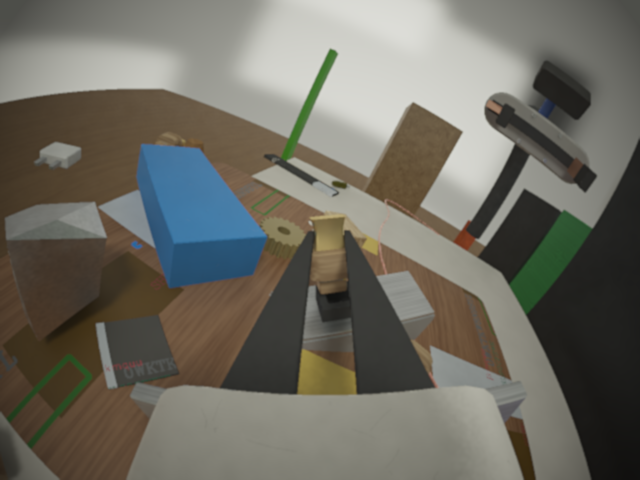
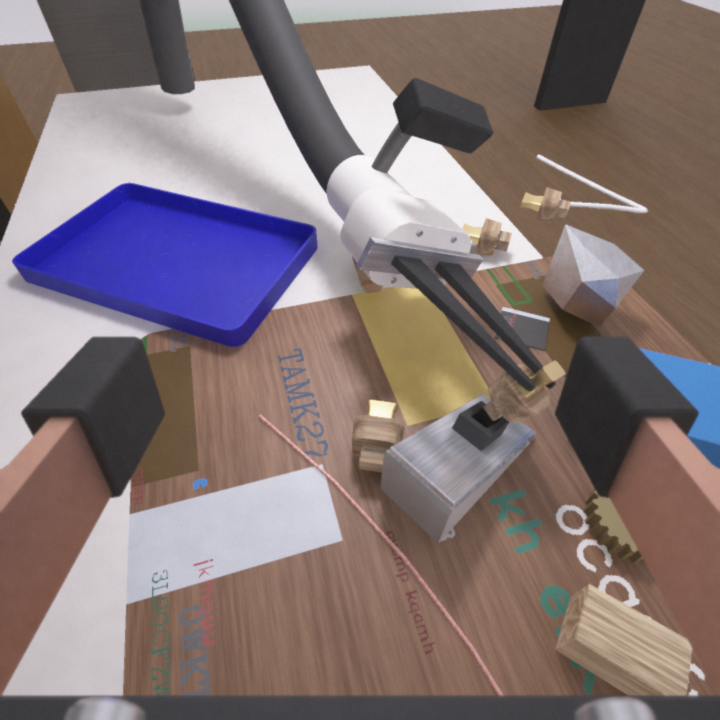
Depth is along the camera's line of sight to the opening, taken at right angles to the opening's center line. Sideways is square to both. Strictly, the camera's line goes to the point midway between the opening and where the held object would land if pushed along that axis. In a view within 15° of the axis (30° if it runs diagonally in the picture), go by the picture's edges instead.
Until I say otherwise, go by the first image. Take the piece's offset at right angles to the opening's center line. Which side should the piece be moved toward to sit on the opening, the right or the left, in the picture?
right

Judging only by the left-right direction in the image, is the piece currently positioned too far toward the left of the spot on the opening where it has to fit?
Yes

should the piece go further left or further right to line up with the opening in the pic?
further right

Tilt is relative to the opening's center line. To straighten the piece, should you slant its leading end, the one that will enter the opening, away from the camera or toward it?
away

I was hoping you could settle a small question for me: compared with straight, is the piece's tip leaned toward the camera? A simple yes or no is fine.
Yes

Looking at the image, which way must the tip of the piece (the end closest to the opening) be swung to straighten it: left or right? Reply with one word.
left

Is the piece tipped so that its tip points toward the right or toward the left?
Its tip points toward the right.

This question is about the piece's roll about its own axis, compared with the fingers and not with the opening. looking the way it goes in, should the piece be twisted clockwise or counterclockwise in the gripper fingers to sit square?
clockwise

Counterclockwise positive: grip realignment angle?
-12.7°
